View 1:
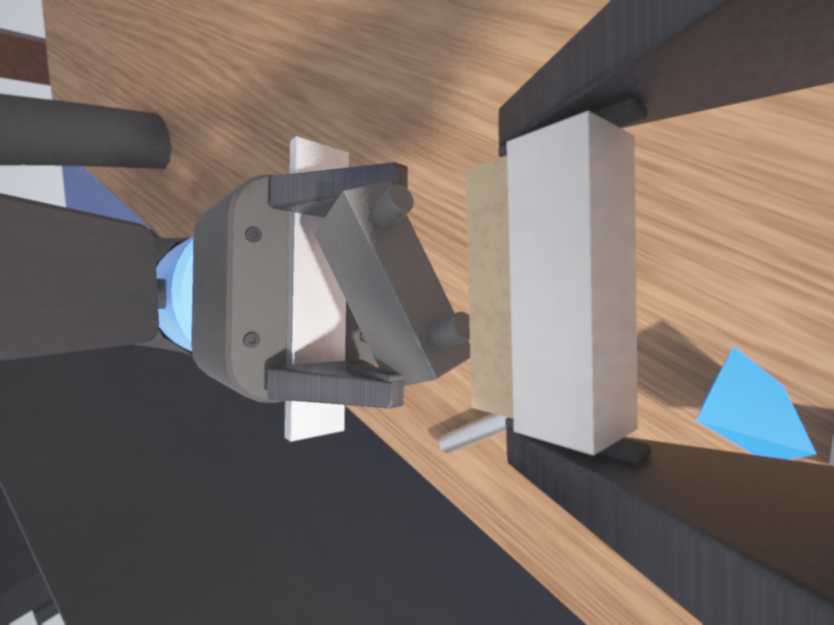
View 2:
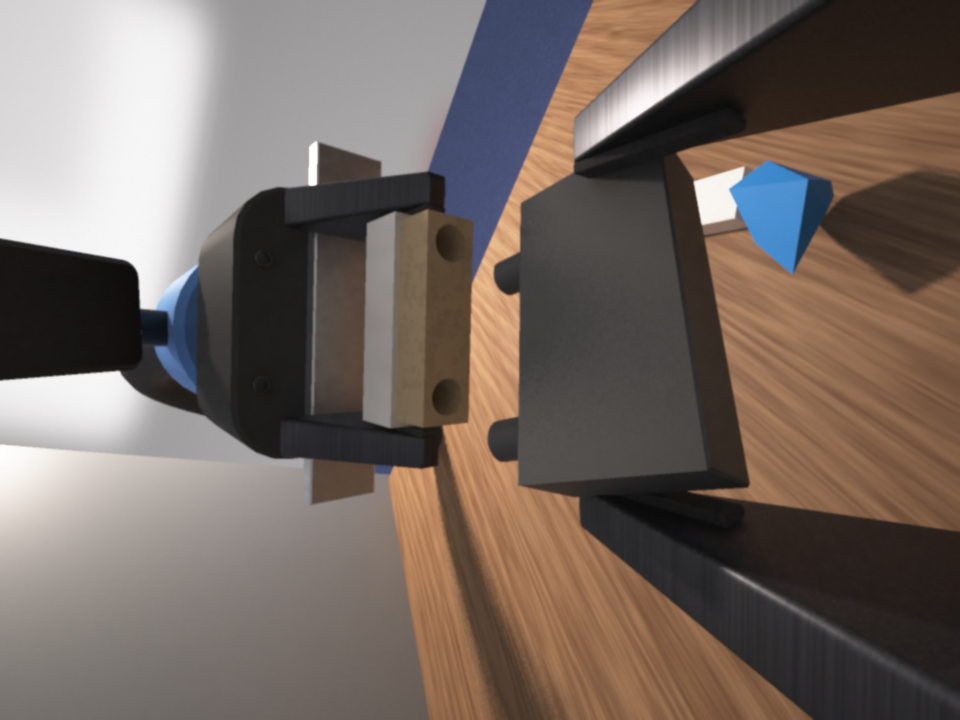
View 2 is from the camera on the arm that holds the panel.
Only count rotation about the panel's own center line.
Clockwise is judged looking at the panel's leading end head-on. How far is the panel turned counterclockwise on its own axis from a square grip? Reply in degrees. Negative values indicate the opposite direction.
23
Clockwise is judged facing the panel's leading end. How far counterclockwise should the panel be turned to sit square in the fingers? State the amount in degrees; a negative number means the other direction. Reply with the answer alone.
-23
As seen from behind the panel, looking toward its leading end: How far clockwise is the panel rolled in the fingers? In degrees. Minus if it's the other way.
23
